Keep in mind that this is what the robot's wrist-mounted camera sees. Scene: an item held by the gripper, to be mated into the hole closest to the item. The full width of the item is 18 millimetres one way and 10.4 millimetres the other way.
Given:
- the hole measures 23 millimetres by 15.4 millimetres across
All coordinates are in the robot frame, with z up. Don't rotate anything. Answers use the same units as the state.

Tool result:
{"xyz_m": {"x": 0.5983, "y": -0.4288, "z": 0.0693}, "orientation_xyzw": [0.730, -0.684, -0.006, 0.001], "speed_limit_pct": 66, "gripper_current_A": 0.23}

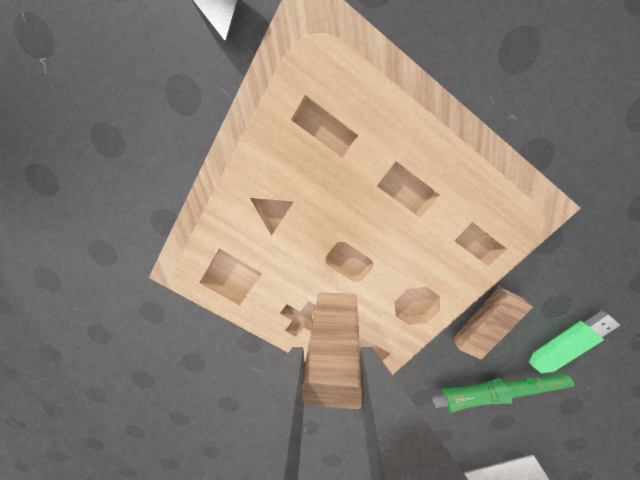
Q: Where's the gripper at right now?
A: {"x": 0.5983, "y": -0.4288, "z": 0.0693}
